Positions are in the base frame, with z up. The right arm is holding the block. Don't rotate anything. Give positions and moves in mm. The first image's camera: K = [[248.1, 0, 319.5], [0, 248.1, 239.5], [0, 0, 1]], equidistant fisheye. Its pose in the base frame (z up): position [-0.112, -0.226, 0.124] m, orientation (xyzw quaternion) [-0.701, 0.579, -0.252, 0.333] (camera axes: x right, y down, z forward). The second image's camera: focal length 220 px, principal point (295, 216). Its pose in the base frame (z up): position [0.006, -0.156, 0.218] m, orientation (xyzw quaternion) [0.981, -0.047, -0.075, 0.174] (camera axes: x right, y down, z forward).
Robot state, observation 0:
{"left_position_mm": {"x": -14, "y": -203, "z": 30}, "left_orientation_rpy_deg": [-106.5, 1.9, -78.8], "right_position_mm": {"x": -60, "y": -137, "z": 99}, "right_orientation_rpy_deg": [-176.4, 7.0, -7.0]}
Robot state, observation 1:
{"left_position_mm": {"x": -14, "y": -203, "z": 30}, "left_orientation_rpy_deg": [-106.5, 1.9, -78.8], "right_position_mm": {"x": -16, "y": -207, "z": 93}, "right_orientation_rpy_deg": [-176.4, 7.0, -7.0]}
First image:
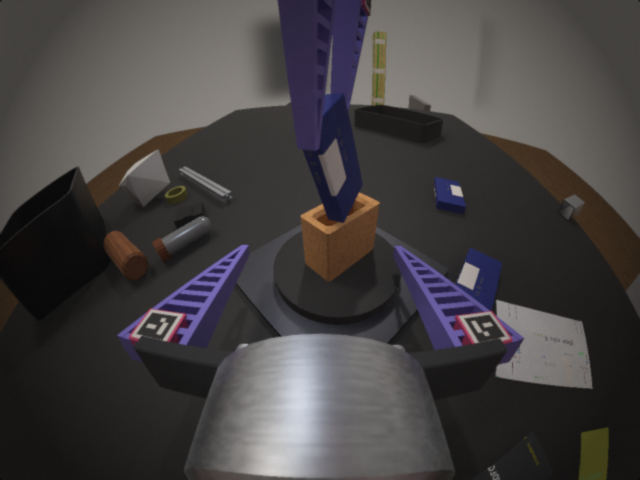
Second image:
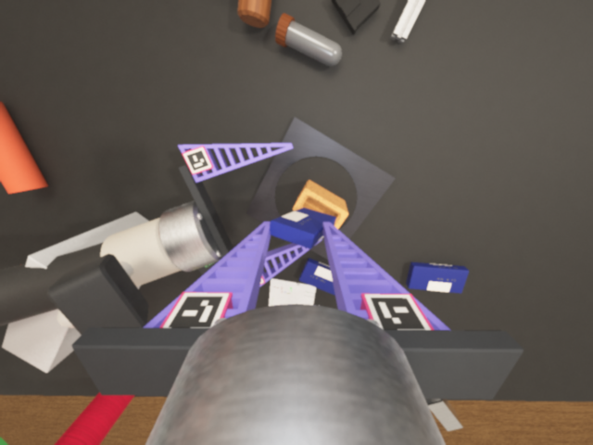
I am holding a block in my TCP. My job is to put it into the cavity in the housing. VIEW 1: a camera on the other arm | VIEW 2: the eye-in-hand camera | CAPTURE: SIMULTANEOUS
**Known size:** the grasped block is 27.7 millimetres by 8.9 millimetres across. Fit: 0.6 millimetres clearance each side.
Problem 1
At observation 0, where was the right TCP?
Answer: {"x": -60, "y": -137, "z": 99}
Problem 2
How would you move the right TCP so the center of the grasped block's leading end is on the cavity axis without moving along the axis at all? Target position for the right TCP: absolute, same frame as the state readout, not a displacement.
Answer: {"x": -14, "y": -205, "z": 93}
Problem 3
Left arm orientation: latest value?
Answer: [-106.5, 1.9, -78.8]
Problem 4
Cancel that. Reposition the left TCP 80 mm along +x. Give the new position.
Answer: {"x": 66, "y": -203, "z": 30}
